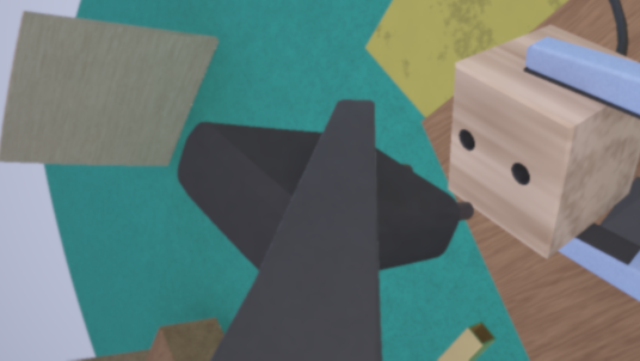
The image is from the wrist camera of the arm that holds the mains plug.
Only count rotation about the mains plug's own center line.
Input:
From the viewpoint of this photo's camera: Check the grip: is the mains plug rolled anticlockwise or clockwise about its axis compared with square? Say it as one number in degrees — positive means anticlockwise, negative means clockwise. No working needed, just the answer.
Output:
-2

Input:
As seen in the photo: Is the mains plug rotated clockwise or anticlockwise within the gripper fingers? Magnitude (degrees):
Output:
Clockwise, 2 deg
